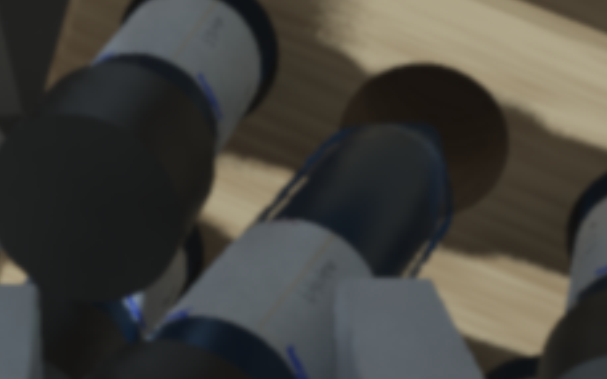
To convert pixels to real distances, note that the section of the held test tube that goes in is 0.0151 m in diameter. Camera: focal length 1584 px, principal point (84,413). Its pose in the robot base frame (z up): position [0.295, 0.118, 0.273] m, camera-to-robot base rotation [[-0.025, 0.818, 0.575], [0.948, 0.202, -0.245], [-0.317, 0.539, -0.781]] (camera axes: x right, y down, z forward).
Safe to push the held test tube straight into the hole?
No. Tilt the held test tube's tail end 9° to the right and 4° toward the viewer, pivoting on its tip. Then slide it straight in.
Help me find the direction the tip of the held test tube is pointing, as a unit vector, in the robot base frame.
[-0.04, 0.17, -0.98]
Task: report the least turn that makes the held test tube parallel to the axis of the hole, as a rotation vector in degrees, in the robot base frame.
[-10, -2, 0]
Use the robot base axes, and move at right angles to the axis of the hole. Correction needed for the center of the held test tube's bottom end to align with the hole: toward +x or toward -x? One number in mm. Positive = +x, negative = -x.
0.5
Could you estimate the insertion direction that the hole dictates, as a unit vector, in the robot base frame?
[0.00, 0.00, -1.00]
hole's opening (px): (422,142)
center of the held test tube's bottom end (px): (422,139)
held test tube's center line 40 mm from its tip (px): (273,329)
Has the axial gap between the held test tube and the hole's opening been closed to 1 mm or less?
yes
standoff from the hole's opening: 0.5 mm
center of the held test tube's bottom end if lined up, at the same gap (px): (421,144)
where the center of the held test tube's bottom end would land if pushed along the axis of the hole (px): (423,138)
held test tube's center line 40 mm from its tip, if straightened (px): (351,331)
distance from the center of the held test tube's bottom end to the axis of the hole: 0.5 mm
